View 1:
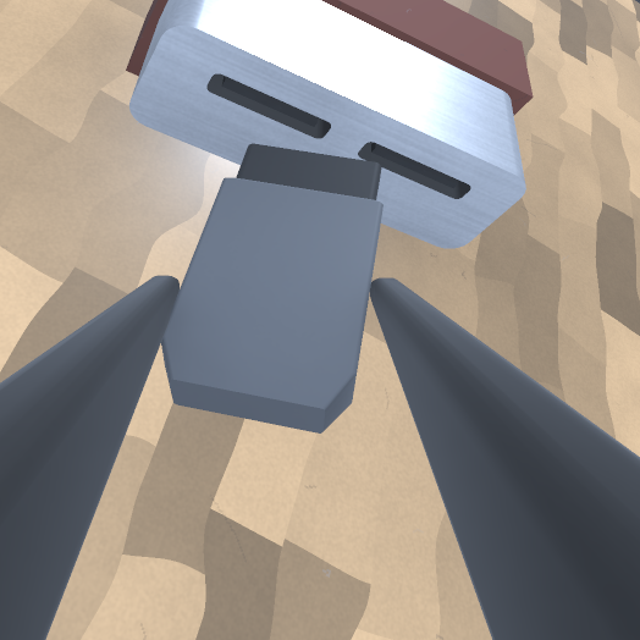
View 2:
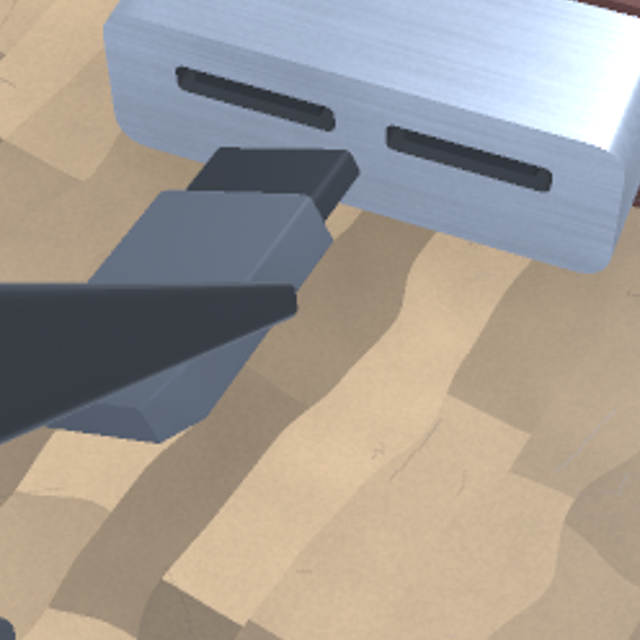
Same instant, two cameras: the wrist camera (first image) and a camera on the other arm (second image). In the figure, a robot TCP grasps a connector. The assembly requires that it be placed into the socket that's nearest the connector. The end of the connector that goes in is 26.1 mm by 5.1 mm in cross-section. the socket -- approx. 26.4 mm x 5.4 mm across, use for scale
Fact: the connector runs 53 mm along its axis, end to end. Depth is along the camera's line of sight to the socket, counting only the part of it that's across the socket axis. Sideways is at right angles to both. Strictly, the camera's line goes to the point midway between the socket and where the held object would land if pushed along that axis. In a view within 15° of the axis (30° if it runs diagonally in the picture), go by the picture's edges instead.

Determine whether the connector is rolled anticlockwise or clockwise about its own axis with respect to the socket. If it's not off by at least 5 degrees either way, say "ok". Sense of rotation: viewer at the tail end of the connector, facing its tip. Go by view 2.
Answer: Anticlockwise
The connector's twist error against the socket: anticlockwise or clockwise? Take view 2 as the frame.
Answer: The twist error is anticlockwise.
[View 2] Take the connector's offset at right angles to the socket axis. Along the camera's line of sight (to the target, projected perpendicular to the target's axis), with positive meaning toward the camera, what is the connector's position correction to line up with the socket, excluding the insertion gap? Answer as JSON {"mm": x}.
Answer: {"mm": -5.0}
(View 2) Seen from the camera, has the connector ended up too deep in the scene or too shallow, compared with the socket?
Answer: Too shallow
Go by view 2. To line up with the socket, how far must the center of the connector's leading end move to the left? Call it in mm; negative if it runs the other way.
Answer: +8.9
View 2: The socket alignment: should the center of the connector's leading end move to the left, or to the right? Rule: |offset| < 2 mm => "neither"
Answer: Left
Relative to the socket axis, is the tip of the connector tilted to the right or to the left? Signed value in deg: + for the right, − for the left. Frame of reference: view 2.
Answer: +7
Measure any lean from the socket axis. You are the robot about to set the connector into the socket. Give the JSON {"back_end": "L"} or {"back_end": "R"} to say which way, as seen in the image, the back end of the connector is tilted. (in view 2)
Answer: {"back_end": "L"}
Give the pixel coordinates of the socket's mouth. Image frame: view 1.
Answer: [269, 107]
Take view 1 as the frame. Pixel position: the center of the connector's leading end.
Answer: [313, 161]
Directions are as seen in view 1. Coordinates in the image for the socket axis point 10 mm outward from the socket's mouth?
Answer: [264, 141]
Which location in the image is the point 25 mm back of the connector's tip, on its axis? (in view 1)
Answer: [287, 258]
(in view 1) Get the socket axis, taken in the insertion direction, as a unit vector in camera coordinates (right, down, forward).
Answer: [0.08, -0.72, 0.69]
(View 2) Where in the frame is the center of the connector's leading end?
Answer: [287, 160]
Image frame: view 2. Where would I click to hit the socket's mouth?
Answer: [254, 98]
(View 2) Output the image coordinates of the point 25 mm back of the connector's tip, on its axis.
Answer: [200, 274]
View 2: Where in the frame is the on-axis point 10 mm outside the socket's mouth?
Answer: [229, 143]
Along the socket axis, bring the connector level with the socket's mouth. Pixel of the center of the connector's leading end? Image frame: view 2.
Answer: [315, 109]
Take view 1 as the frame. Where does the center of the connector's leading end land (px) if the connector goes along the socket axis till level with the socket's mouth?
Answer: [317, 122]
